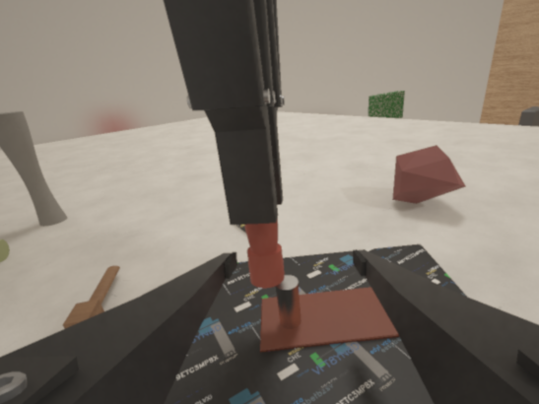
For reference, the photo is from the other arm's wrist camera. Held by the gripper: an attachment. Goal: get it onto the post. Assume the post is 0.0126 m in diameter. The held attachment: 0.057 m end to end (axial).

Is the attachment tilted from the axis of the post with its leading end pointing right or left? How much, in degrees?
left, 1 deg
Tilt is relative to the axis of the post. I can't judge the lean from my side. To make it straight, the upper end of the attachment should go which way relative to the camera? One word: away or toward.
toward
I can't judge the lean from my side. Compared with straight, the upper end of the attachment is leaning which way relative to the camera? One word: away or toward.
away
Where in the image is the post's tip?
[286, 282]
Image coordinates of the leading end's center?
[267, 278]
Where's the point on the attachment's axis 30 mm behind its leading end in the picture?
[261, 226]
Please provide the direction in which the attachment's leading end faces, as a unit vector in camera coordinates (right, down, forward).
[0.07, 0.94, 0.35]
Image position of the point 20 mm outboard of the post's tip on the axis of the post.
[283, 251]
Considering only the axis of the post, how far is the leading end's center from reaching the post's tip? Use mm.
3.9 mm
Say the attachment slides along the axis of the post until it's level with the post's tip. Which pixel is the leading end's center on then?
[268, 284]
